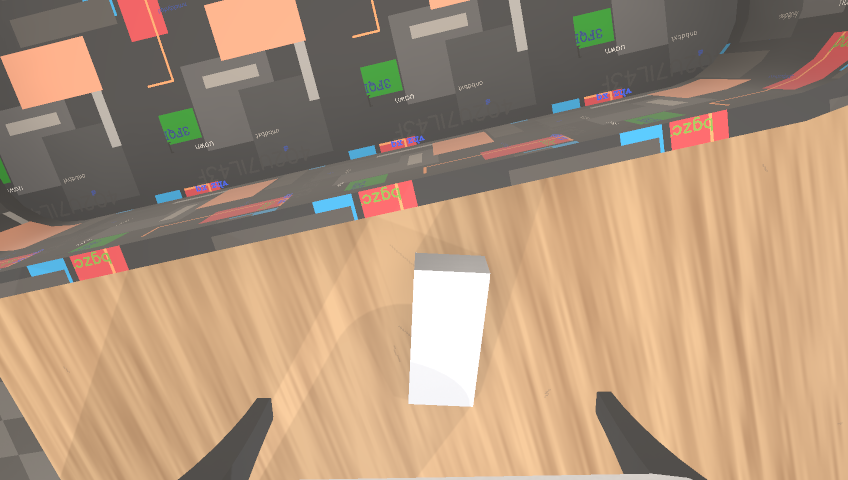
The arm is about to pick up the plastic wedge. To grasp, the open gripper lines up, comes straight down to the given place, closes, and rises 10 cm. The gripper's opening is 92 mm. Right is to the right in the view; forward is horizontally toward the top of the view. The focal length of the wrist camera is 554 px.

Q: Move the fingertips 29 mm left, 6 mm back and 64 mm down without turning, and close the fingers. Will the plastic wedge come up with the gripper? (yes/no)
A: no

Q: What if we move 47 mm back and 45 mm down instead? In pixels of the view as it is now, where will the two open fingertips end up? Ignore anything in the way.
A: (312, 446) and (550, 442)

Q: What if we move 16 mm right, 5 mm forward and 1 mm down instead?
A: (329, 390) and (653, 384)

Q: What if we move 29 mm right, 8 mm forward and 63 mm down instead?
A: (388, 297) and (625, 292)

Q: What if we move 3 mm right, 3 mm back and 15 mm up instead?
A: (268, 451) and (621, 444)

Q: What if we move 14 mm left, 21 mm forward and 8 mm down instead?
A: (225, 329) and (546, 322)

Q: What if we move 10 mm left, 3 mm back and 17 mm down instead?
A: (254, 386) and (547, 381)
